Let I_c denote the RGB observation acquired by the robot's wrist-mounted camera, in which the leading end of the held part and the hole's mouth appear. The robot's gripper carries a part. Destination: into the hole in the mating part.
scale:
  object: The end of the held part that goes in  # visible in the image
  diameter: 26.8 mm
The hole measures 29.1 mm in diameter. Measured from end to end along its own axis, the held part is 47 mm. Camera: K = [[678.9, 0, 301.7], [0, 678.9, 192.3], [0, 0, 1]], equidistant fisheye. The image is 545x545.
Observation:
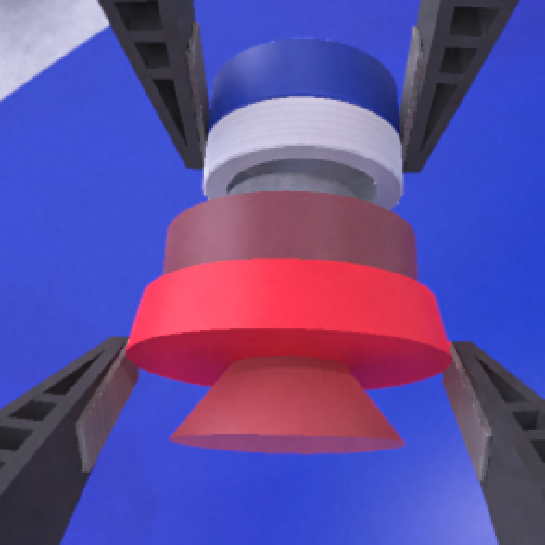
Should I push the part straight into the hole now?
No. Move the part 2 mm to the right. Then guide it straight in.

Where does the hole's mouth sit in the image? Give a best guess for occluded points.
(303, 195)

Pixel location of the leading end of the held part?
(292, 202)

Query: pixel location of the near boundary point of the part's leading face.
(292, 172)

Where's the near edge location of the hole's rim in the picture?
(304, 159)

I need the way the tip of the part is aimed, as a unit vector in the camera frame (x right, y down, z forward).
[0.01, -0.90, 0.44]

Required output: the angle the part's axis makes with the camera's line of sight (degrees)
65.0°

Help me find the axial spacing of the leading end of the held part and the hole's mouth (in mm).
2 mm

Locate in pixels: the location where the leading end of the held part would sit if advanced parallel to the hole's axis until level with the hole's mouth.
(292, 195)

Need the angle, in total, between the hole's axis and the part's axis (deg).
0.0°
